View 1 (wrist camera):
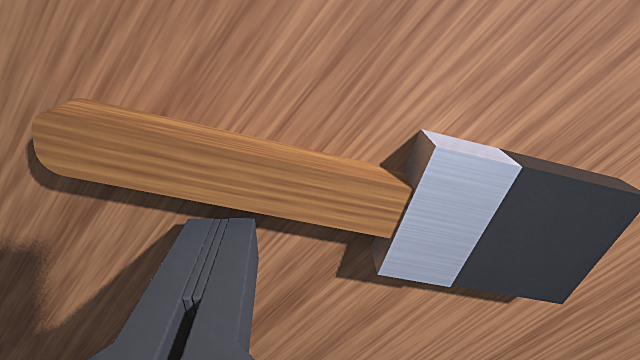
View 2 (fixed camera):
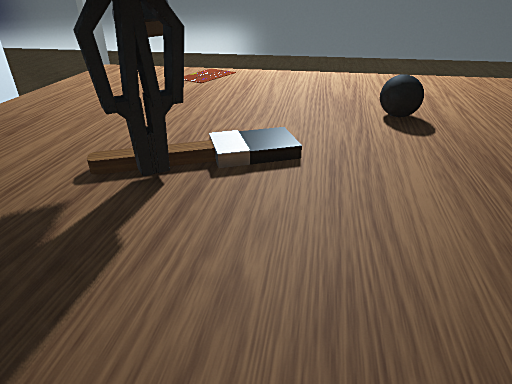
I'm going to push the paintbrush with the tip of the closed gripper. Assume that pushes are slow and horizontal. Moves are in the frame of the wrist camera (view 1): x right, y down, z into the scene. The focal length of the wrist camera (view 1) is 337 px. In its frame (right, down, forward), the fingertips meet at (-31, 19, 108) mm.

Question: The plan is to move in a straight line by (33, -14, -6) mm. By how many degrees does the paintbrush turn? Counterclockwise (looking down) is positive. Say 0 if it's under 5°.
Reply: -13
